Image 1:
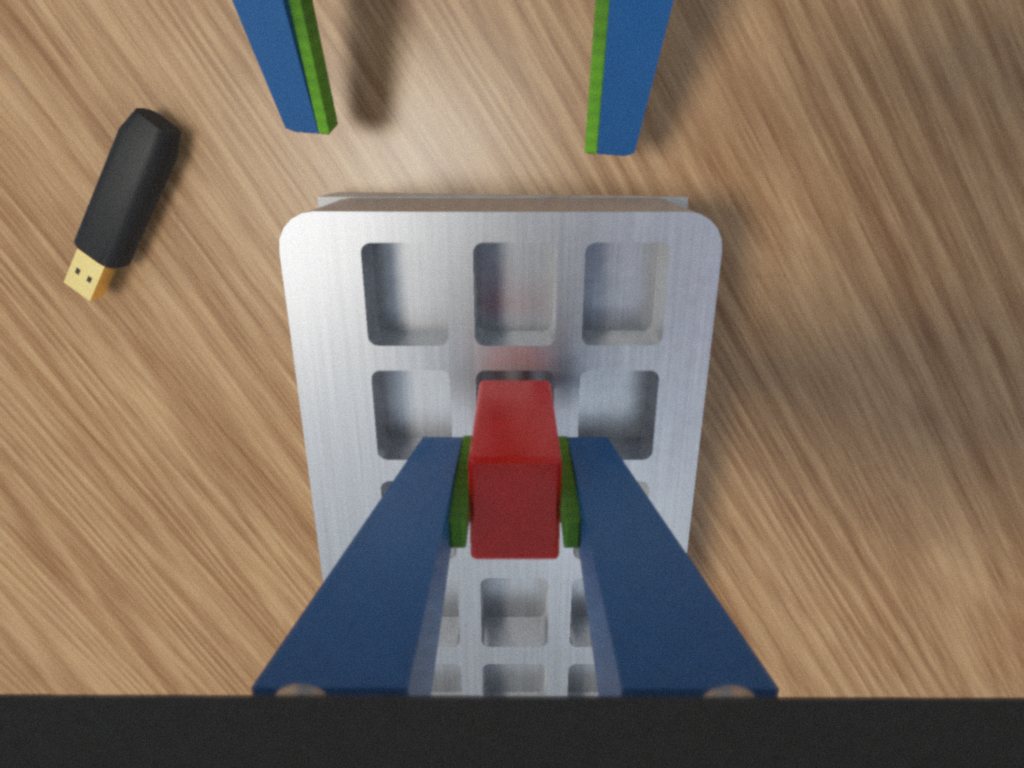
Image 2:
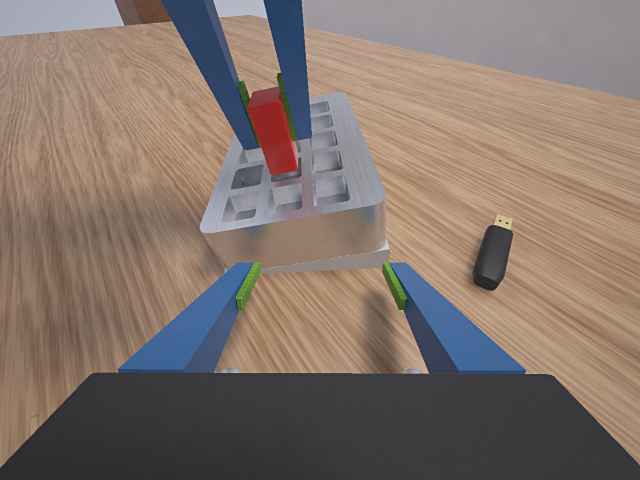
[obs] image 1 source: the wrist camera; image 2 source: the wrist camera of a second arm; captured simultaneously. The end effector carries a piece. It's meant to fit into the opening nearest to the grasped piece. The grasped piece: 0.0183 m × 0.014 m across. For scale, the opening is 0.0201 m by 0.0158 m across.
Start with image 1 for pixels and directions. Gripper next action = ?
It's lined up and straight, so push it straight in.

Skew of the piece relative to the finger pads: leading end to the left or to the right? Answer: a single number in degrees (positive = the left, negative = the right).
0
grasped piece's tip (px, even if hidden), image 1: (515, 421)
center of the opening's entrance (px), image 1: (515, 416)
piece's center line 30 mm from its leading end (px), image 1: (514, 500)
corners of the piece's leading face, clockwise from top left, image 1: (483, 382), (546, 382), (545, 458), (484, 458)
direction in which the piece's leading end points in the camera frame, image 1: [0.00, -0.36, 0.93]
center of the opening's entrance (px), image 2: (286, 169)
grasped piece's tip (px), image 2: (285, 164)
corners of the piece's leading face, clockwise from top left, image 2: (274, 158), (296, 154), (297, 171), (272, 175)
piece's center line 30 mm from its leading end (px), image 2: (267, 103)
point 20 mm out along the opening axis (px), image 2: (275, 132)
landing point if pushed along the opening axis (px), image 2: (286, 169)
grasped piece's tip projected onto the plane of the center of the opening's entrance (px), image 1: (515, 415)
